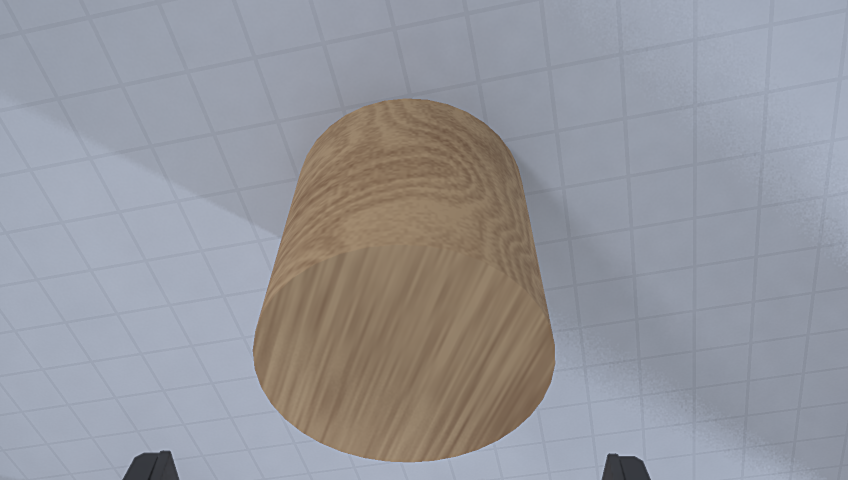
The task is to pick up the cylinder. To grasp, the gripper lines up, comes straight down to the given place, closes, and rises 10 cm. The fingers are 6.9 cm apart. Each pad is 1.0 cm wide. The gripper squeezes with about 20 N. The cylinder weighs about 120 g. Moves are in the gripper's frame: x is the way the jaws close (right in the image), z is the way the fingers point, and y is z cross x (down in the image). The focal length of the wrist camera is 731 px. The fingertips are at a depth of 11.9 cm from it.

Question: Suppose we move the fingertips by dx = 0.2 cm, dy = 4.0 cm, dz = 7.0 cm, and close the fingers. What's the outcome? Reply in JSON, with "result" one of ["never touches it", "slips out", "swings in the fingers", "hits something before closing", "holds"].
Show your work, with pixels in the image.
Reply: Open fingertips: [284, 348] and [538, 349]
Their height above the table: 2.7 cm
Way in: clear.
The fingers overlap it by 3.6 cm from their tips.
They meet a corner or a slope.
That's too steep for friction to hold.
Answer: {"result": "slips out"}
